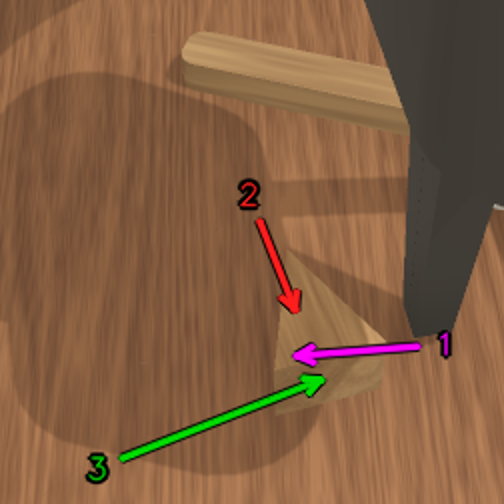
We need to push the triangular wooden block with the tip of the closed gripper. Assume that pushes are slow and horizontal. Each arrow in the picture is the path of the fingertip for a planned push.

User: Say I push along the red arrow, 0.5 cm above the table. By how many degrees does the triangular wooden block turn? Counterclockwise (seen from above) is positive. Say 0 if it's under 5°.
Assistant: 0
